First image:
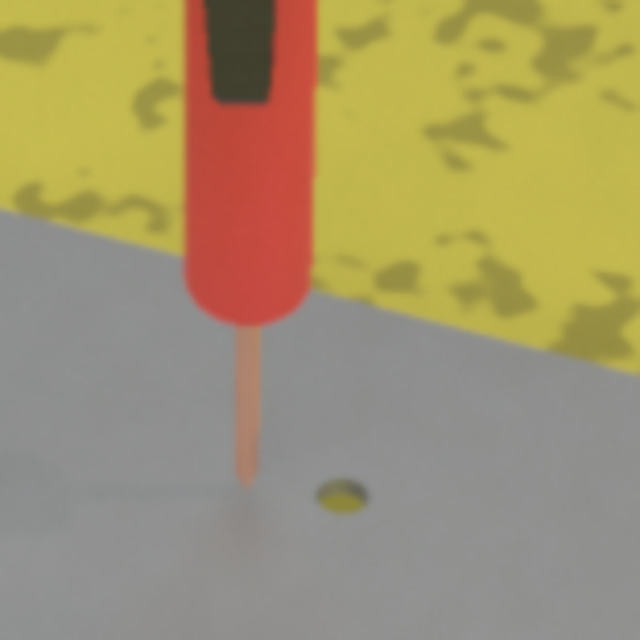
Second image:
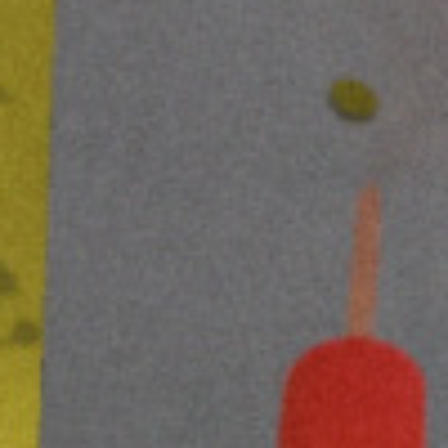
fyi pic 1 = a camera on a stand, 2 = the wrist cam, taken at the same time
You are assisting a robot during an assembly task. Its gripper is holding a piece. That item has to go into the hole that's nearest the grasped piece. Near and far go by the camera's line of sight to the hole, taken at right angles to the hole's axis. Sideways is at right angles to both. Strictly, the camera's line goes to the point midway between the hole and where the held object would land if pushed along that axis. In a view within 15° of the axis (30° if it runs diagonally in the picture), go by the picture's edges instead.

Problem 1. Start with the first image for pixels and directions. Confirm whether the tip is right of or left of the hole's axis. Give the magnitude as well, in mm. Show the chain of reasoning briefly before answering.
Tip at x=246, y=488, hole at x=342, y=496
Gap along the axis ≈ 0.2 mm
Pushed straight in, it lands at x=246, y=490
Its miss has a component of 96.3 px left
Scale that way ≈ 12.12 px/mm
Offset = 96.3 / 12.12 = 7.9 mm
Final answer: 7.9 mm left
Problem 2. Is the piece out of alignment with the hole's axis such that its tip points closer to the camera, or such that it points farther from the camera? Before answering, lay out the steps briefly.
If it were straight, the piece would be seen about 49° from end-on
It's seen about 34° from end-on
Its back end leans 49 - 34 = 15° closer to the camera, so its tip points farther from the camera
Final answer: Farther
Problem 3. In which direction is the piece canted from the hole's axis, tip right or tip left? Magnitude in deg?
1 degree right
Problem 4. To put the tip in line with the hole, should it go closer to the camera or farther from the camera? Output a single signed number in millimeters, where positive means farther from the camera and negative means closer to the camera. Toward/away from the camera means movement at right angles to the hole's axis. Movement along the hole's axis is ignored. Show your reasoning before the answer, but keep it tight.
The first image: tip at x=246, y=488, hole at x=342, y=496
The second image: tip at x=370, y=183, hole at x=352, y=101
Let g be the gap along the axis, d the offset away from the first image's camera, and s the offset to the right in the first image
s ≈ -7.9 mm
In the first image it looks 0.2 mm out along the axis: 0.75 g + 0.66 d + 0.01 s = 0.2
In the second image it looks 4.8 mm across the axis (right is positive): -0.78 d - 0.63 s = 4.8
Solving: g = 0.2 mm, d = 0.2 mm
Final answer: -0.2
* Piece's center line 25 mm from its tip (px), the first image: x=247, y=313
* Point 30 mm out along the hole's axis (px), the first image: x=354, y=210
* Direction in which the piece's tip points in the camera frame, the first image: [0.04, 0.67, 0.74]
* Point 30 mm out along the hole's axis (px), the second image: x=220, y=307
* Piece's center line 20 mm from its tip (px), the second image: x=361, y=314
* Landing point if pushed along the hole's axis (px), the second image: x=371, y=181
